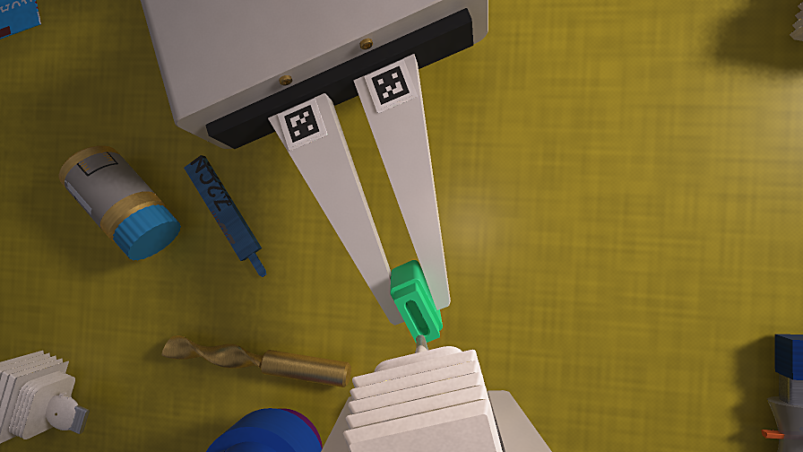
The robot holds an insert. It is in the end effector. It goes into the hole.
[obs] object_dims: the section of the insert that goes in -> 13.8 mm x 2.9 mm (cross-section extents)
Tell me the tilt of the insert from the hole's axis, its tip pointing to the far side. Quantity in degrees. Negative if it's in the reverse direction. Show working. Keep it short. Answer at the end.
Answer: Tip at (424, 352)
30 mm back along its center line: (430, 419)
If it were straight, that would be at (430, 419)
The difference has a component of 0.0 px to the near side
At about 3.28 px/mm, that's 0.0 / 3.28 = 0.0 mm
Its rear end leans asin(0.0 / 30) = 0° that way
Answer: 0
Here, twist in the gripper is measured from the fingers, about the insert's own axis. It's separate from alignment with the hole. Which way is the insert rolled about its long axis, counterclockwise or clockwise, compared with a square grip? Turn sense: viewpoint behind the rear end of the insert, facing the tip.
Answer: counterclockwise
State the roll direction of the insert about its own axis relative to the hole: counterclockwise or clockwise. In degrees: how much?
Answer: clockwise, 10°
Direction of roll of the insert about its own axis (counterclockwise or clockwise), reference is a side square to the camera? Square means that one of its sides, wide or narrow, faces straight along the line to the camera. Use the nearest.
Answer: counterclockwise
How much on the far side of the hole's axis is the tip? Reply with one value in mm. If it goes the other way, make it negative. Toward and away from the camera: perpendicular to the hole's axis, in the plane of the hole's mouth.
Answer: 3.8
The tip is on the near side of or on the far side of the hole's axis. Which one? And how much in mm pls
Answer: far side, 3.8 mm
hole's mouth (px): (417, 318)
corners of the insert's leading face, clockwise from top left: (415, 336), (423, 334), (433, 368), (425, 370)
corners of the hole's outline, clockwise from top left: (403, 303), (413, 299), (430, 333), (421, 337)
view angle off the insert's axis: 33°
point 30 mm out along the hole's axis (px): (420, 371)
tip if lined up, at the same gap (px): (418, 342)
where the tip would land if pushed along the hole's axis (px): (422, 328)
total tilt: 0°
